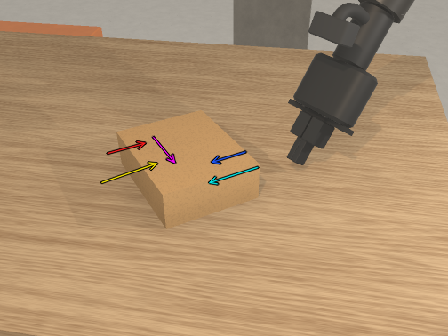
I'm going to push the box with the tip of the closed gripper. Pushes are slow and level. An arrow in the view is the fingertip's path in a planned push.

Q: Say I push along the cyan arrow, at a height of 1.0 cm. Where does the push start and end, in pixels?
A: From (257, 167) to (209, 182)

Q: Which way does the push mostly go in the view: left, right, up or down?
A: left

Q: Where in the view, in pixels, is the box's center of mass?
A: (185, 163)

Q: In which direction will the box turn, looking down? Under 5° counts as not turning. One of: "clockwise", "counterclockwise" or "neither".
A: clockwise
